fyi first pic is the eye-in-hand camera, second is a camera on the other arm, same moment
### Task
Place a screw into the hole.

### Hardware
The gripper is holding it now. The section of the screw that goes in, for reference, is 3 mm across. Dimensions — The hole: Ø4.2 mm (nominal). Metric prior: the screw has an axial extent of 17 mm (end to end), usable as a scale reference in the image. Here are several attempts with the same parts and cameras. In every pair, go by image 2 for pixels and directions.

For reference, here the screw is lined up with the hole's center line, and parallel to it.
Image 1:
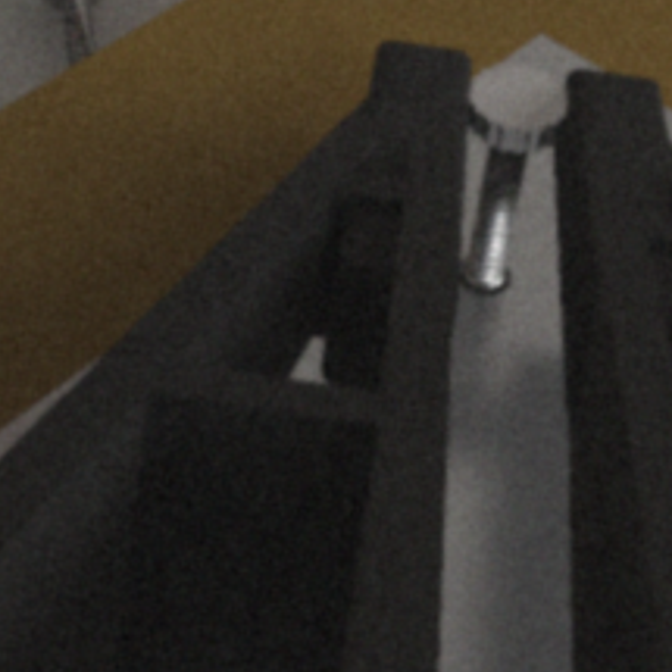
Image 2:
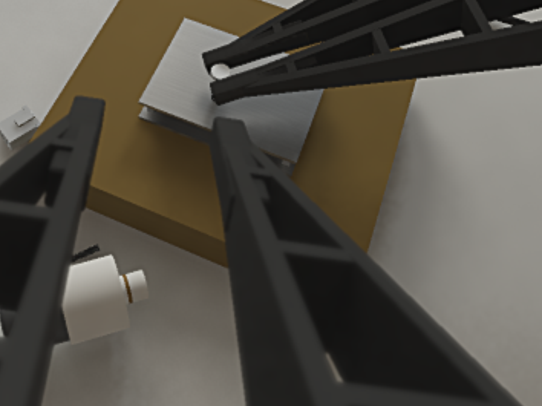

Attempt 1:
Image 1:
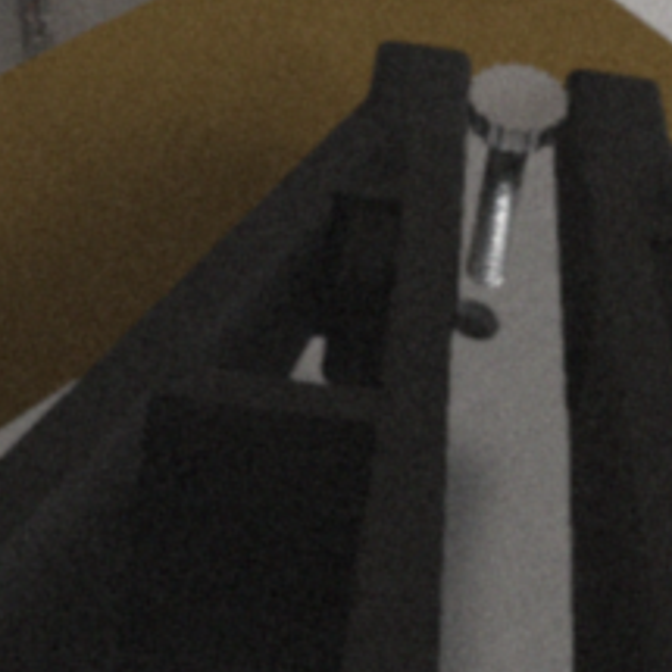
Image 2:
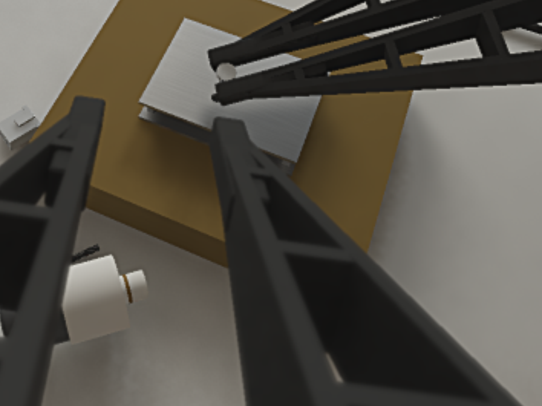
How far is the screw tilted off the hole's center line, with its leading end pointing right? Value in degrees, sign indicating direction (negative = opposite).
-3.4

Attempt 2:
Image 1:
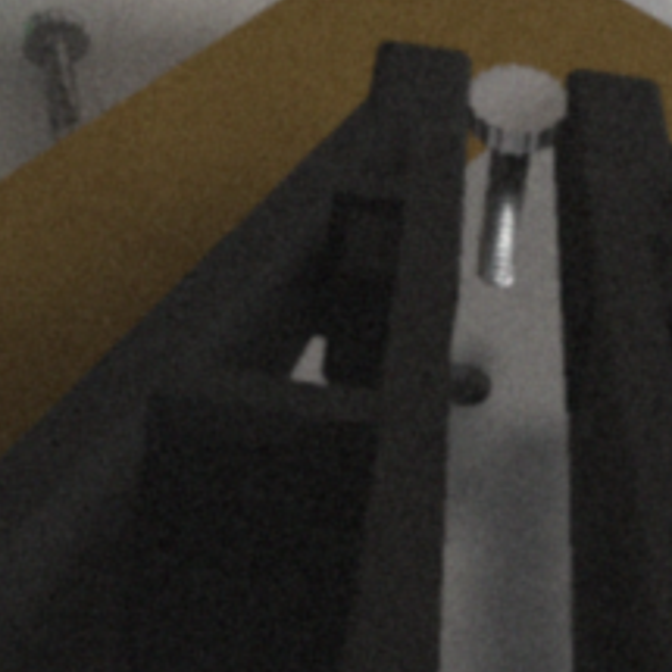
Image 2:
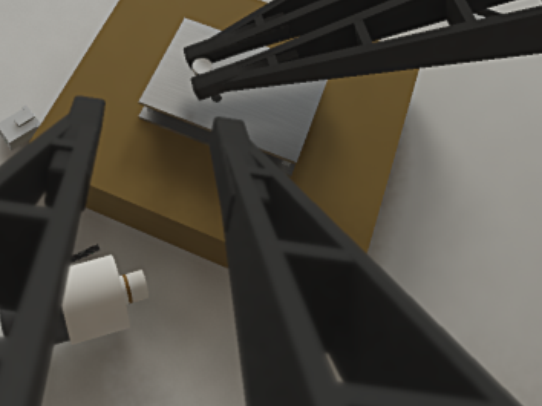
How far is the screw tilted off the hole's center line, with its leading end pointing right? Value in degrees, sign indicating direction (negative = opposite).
-0.7

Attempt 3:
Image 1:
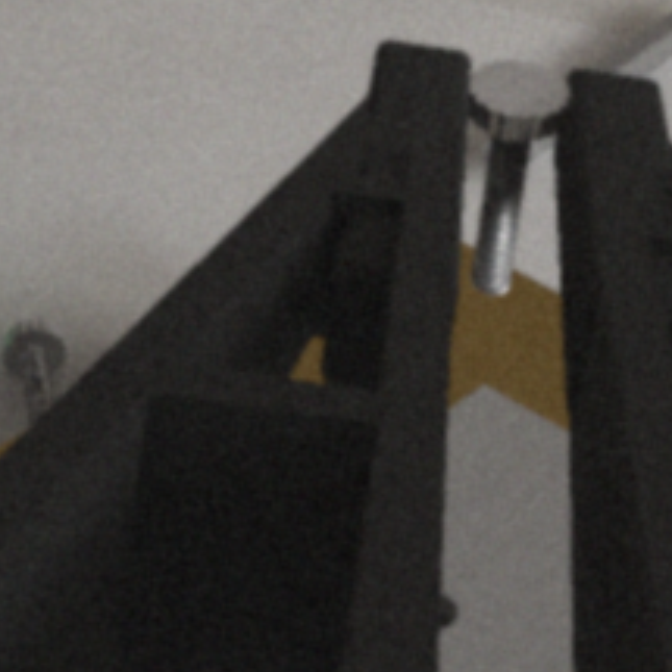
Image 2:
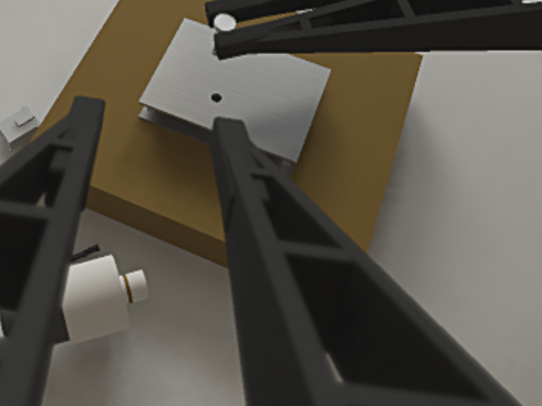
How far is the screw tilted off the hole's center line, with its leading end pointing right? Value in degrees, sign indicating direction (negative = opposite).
-5.2

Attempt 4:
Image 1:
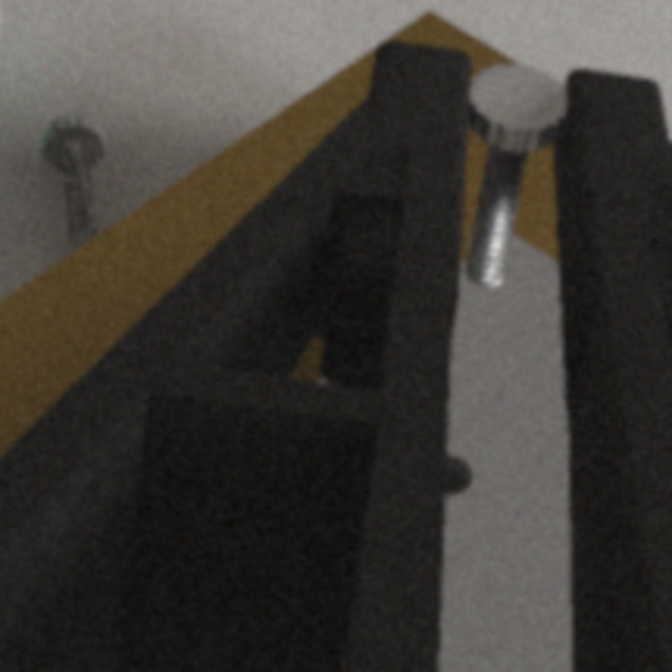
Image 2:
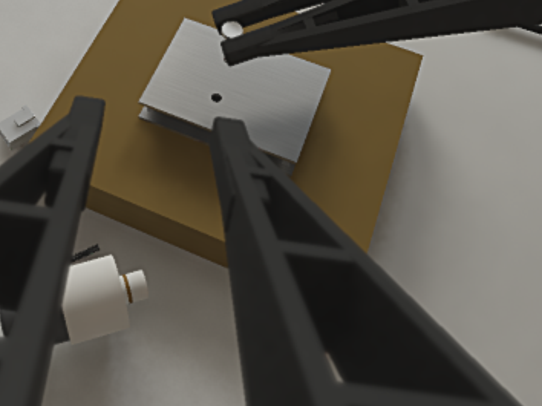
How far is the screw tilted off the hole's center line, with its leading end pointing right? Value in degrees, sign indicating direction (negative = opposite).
+0.1

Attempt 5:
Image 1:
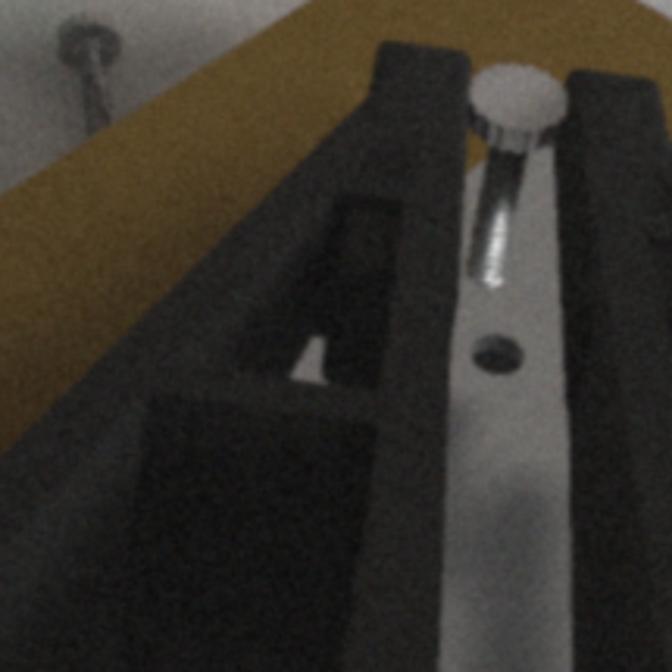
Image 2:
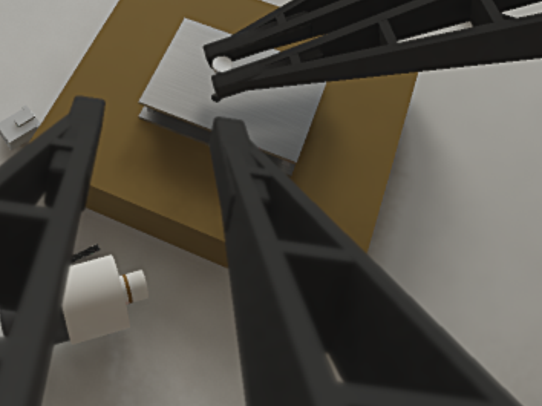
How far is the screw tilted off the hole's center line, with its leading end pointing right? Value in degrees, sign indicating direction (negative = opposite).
0.0
